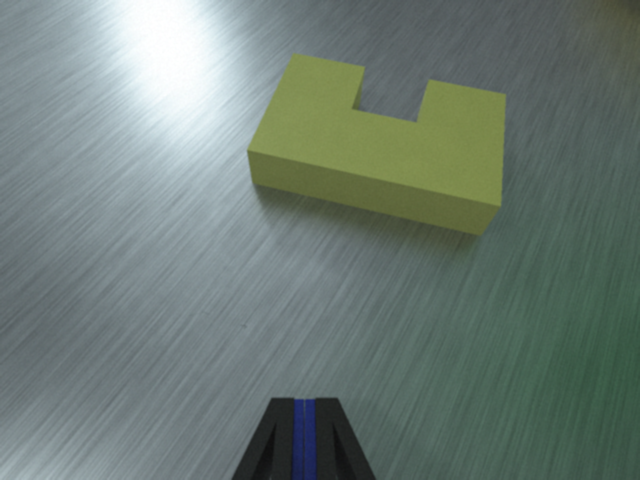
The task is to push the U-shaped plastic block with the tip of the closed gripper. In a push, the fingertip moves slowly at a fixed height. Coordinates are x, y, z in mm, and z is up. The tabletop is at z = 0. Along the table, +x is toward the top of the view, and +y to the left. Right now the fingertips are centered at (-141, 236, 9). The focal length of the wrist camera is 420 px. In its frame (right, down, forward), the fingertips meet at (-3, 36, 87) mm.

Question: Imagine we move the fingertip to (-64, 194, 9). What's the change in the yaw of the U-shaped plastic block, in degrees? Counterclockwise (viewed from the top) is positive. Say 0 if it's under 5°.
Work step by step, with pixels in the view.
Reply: The push goes from (304, 413) to (445, 145).
In the view, it goes mostly up.
The center of mass is at (379, 142).
The push's line passes right of the center of mass.
Pushing up, right of the center of mass, turns it counterclockwise.
Answer: 33

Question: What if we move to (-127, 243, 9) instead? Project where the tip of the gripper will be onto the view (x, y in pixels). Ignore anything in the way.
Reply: (276, 348)

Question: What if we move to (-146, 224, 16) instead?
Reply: (369, 436)
